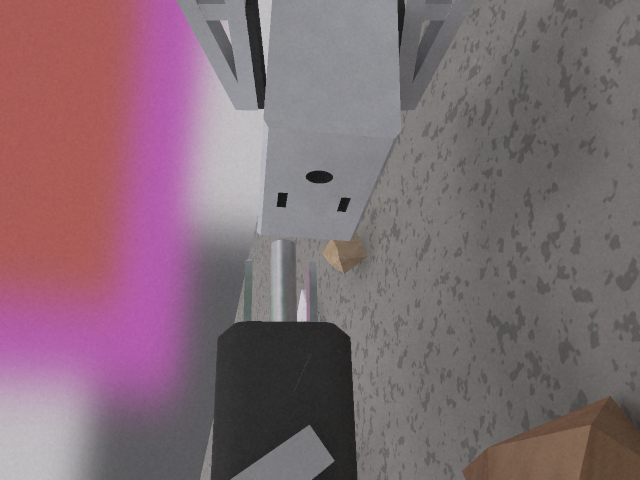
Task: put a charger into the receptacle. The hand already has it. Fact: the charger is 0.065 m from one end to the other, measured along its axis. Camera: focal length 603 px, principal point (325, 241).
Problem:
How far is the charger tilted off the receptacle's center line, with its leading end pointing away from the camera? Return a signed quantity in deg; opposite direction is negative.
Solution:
4

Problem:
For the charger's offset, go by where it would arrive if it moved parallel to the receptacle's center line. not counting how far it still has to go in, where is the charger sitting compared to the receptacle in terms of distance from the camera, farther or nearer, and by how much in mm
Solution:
farther, 5 mm

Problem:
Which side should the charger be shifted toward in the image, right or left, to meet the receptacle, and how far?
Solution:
Right, 6 mm

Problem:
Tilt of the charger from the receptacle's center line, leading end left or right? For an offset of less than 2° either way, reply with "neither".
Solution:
Left

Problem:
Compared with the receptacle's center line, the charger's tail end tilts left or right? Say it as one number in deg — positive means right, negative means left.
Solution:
3

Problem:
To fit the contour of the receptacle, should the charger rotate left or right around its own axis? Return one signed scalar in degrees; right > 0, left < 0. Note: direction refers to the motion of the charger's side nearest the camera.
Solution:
0
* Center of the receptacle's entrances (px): (315, 191)
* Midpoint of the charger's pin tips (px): (281, 255)
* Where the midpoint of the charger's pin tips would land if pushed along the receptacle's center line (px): (284, 200)
